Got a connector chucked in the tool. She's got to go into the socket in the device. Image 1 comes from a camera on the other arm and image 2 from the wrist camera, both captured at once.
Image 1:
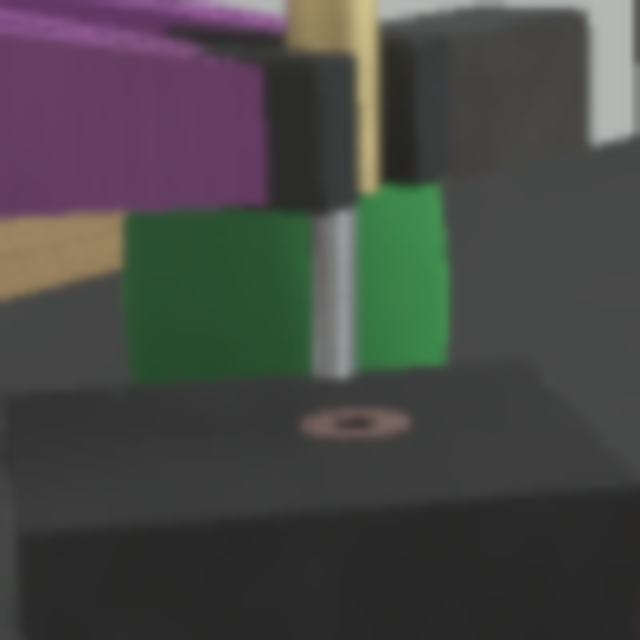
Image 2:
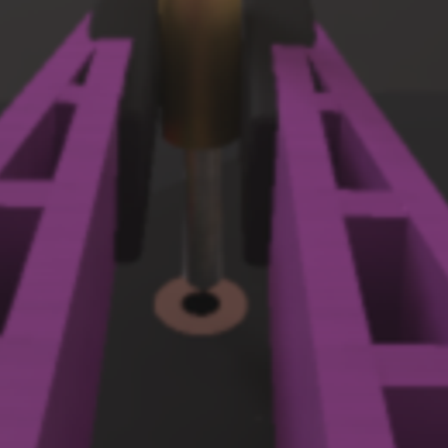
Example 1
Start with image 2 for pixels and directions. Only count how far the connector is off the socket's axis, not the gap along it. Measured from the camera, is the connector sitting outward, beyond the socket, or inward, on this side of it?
Inward
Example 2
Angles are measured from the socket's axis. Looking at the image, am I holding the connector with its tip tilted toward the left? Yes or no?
No
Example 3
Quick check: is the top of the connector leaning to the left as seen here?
Yes.
